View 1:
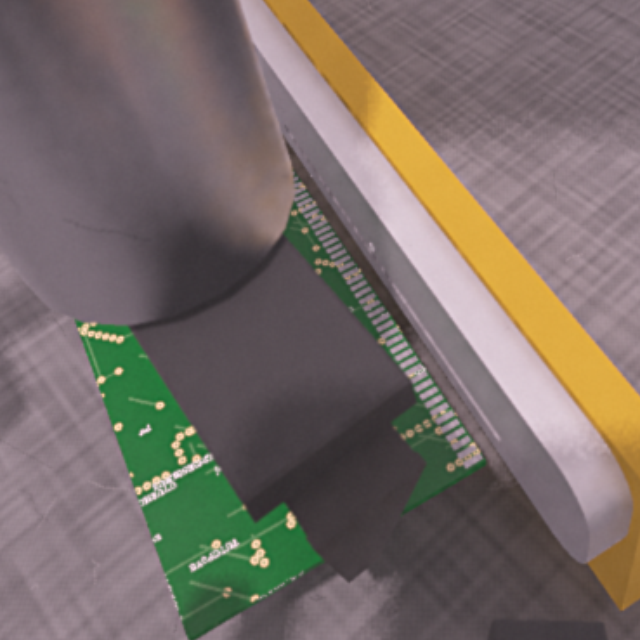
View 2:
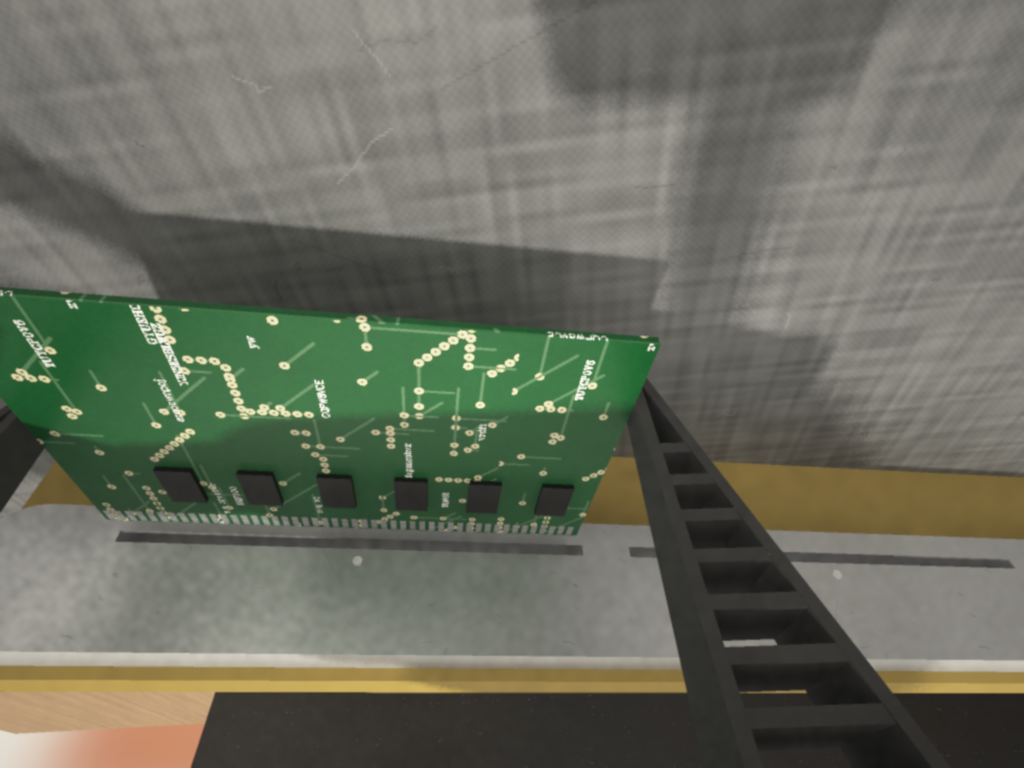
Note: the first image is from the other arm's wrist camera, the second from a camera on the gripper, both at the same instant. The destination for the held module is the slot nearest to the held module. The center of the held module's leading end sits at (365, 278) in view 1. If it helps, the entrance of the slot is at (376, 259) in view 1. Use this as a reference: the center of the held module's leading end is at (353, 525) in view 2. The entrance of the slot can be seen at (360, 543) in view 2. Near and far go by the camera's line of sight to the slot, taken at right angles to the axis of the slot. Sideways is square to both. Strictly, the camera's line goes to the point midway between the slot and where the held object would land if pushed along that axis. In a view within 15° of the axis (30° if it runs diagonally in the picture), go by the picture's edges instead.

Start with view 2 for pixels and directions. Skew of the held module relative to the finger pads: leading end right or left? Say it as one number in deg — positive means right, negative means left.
-8

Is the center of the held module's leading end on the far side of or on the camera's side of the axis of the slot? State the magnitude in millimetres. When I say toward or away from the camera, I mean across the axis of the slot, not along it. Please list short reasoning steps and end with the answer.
View 2: leading end at (353, 525), slot at (360, 543)
View 1: leading end at (365, 278), slot at (376, 259)
Let g be the gap along the axis, d the offset away from view 2's camera, and s the offset to the right in view 2
s ≈ -0.8 mm
In view 2 it looks 4.1 mm out along the axis: 0.46 g + 0.89 d + 0.01 s = 4.1
In view 1 it looks 3.8 mm out along the axis: 0.98 g + 0.1 d + 0.15 s = 3.8
Solving: g = 3.7 mm, d = 2.7 mm
Answer: Far side, 2.7 mm

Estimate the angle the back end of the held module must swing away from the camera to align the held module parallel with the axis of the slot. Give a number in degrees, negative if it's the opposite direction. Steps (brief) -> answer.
If it were straight, the held module would be seen about 30° from end-on
It's seen about 30° from end-on
Its back end leans 30 - 30 = 0°
Answer: 0
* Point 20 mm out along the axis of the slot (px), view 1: (291, 302)
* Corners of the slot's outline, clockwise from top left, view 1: (286, 127), (495, 430), (495, 436), (289, 134)
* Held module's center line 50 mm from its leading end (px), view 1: (143, 392)
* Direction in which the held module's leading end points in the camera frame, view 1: [0.86, -0.42, 0.27]
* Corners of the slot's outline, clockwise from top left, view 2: (129, 530), (574, 545), (576, 555), (123, 541)
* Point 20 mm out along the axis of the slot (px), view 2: (351, 493)
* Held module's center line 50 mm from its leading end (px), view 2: (320, 354)
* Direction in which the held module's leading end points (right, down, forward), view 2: [-0.12, 0.69, 0.71]
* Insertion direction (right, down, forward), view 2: [-0.12, 0.69, 0.71]
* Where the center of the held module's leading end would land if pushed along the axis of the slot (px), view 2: (354, 533)
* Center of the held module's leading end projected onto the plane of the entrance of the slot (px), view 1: (381, 271)

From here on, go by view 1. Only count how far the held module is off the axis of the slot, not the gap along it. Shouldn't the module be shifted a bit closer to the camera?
Yes
